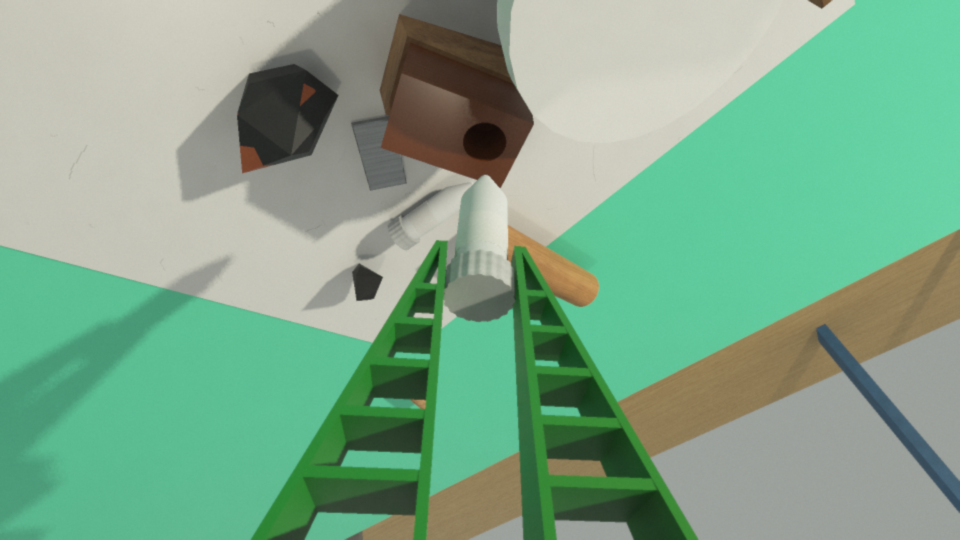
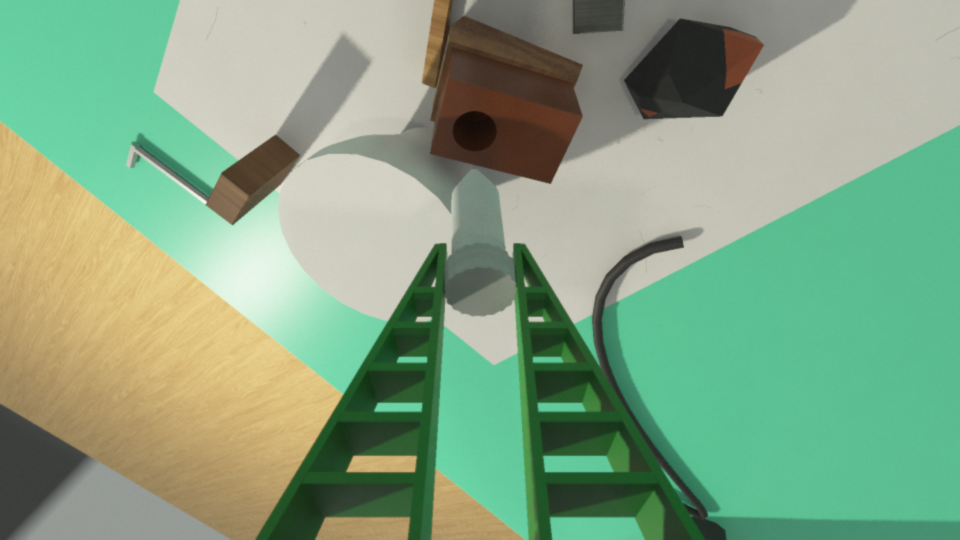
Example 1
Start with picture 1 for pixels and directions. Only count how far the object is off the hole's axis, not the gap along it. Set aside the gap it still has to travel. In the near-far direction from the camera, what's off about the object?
It's too near the camera.
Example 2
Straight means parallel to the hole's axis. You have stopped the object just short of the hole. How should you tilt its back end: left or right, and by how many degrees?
Right, 2°
